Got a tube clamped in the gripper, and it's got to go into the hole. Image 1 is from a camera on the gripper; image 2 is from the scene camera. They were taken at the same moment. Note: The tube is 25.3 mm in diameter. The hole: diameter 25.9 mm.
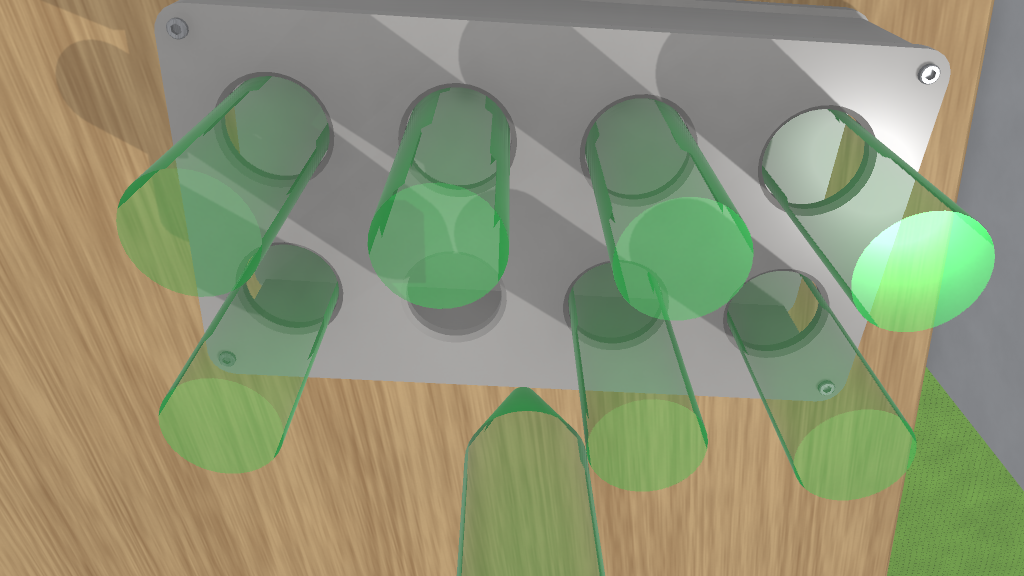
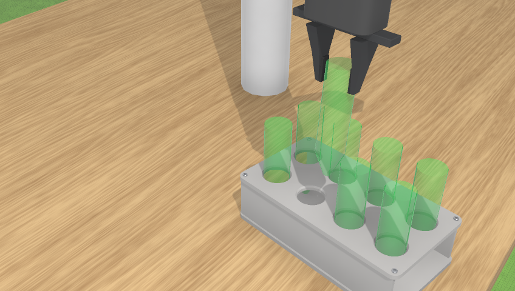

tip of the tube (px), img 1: [523, 398]
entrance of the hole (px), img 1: [453, 298]
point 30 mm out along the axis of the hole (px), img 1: [445, 363]
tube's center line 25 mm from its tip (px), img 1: [526, 468]
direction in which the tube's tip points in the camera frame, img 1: [-0.01, -0.45, 0.89]
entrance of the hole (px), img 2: [311, 195]
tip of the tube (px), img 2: [326, 173]
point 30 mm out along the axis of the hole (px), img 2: [313, 168]
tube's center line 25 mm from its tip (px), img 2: [330, 149]
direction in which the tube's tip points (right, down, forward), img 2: [-0.06, 0.85, 0.53]
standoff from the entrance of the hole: 36 mm
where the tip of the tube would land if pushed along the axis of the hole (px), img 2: [323, 206]
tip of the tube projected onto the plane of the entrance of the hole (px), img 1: [521, 315]
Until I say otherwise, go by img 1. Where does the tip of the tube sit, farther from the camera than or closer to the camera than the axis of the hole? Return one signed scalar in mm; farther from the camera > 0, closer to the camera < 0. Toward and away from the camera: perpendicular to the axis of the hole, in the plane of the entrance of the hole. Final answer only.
4
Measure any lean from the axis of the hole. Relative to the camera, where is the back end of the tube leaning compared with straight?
Toward the camera
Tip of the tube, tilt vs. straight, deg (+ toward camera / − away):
-4°
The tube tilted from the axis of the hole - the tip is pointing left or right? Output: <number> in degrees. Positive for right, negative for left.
0
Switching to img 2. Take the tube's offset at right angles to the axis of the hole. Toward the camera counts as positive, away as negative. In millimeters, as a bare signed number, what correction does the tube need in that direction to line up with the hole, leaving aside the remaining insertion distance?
-15
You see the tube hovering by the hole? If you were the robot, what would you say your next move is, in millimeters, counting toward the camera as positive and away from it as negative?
-15 mm
